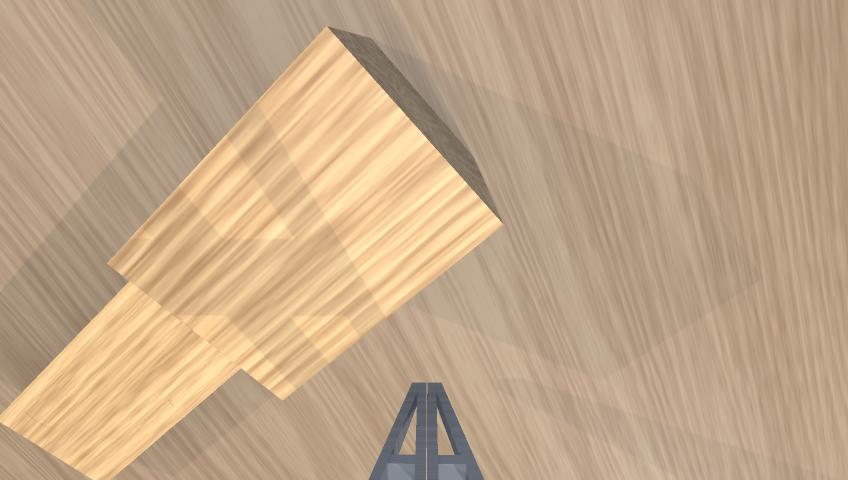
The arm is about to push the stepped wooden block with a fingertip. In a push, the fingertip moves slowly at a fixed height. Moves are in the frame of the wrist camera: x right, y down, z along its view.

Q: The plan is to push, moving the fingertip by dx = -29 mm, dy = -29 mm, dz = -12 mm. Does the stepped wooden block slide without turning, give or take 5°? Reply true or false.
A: true

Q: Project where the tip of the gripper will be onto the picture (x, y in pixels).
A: (305, 282)
